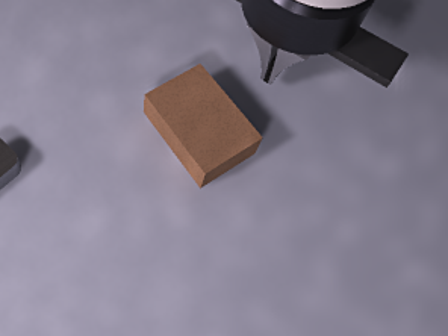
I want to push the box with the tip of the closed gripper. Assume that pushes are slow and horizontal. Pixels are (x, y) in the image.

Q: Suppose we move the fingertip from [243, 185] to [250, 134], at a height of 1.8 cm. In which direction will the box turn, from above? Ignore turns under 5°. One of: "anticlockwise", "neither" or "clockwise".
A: anticlockwise

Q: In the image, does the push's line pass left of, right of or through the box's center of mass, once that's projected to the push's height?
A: Right of it

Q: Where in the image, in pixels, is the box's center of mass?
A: [200, 124]

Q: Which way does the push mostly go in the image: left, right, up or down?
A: up
